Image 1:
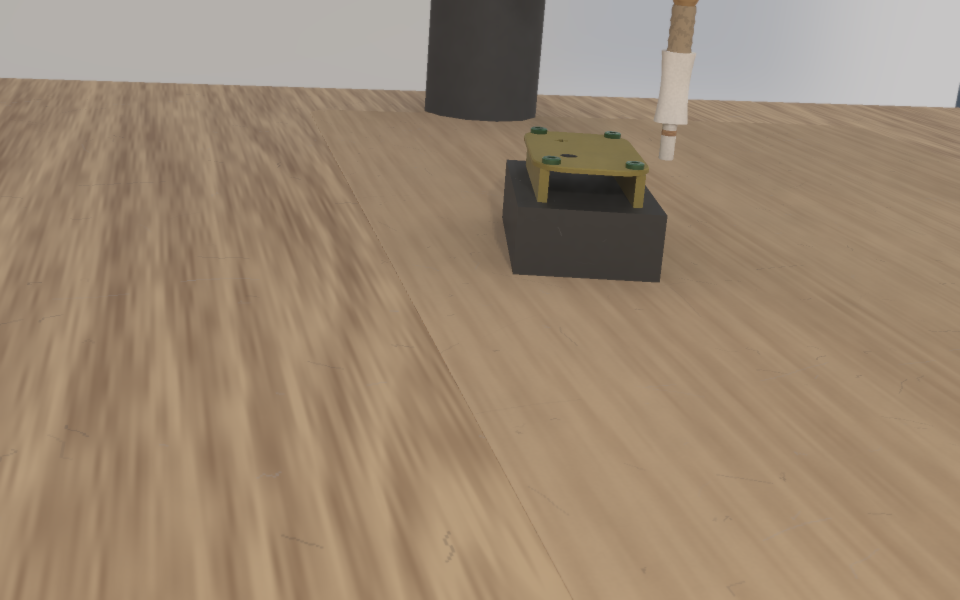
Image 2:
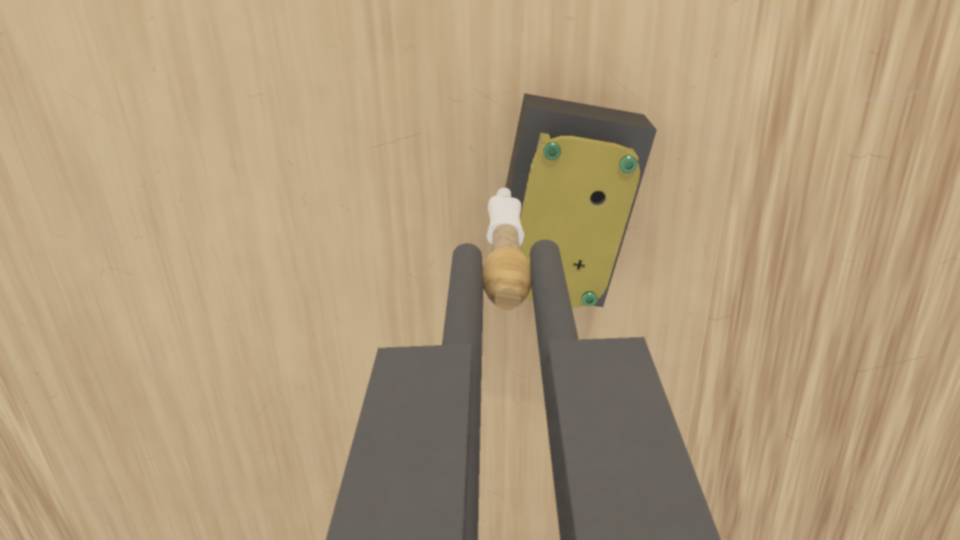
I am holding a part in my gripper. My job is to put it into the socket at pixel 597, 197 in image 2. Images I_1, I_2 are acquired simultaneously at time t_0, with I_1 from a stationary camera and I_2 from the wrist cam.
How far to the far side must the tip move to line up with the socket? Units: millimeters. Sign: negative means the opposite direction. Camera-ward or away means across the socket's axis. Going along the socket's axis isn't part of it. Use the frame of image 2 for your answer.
9.5

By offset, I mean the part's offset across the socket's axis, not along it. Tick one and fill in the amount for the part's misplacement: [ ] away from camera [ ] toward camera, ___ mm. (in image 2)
Toward camera, 9.5 mm

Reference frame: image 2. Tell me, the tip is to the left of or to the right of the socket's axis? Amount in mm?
31.1 mm left

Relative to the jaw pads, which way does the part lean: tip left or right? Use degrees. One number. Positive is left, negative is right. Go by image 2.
0
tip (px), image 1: (665, 159)
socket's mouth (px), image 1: (568, 155)
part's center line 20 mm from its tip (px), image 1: (673, 97)
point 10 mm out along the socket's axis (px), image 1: (571, 124)
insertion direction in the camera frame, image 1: [-0.07, 0.95, 0.31]
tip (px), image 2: (504, 194)
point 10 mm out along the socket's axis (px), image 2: (602, 209)
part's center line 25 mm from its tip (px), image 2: (505, 222)
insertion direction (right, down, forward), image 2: [0.02, -0.47, 0.88]
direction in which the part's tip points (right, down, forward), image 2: [0.02, -0.46, 0.89]
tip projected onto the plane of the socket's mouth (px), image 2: (504, 193)
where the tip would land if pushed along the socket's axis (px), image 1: (665, 159)
